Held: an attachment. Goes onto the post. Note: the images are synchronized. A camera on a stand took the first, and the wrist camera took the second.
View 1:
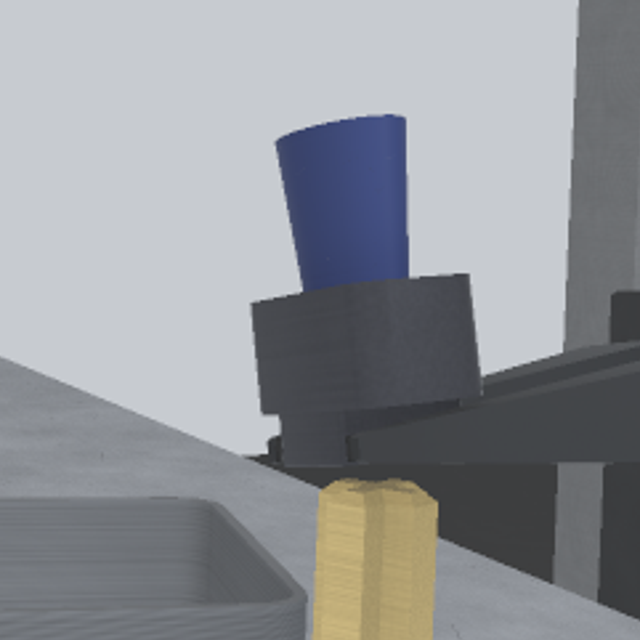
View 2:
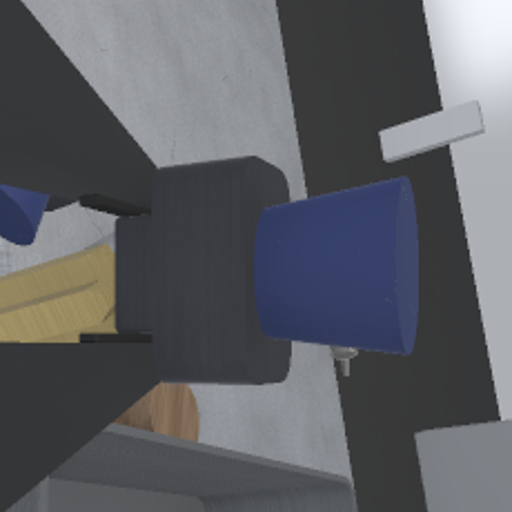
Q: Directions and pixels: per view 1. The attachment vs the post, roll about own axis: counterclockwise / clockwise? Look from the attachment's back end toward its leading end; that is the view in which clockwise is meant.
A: clockwise
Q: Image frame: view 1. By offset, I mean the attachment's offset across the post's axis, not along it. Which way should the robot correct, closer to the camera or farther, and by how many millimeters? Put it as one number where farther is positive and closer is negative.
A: +1.5 mm
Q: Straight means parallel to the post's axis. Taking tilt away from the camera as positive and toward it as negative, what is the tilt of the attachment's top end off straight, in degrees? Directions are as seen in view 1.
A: +7°
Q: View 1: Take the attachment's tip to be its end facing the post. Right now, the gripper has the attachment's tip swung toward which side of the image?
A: Right
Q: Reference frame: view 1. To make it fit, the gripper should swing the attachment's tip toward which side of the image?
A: Left
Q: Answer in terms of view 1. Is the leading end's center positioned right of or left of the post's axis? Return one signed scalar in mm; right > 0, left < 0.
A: -1.0
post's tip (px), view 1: [378, 485]
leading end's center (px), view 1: [373, 459]
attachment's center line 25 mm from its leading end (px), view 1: [358, 311]
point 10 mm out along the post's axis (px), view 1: [381, 427]
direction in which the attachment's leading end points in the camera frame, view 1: [0.10, 0.99, -0.11]
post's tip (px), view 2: [123, 287]
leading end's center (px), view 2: [144, 279]
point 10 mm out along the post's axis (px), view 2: [160, 277]
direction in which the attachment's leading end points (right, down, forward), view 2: [-0.90, 0.01, 0.44]
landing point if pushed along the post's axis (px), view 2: [127, 284]
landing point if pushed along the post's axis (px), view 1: [372, 487]
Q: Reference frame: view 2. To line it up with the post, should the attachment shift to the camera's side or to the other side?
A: the camera's side
